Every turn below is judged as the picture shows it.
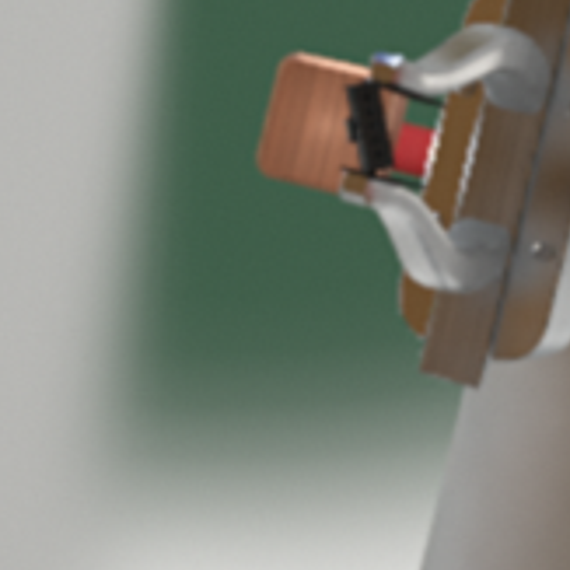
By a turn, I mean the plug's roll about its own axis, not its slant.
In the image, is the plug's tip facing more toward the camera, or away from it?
Toward
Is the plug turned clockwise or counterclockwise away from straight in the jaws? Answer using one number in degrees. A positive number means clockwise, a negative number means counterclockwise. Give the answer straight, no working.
-25
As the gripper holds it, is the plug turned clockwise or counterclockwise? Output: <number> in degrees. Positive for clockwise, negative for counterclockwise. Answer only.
-25
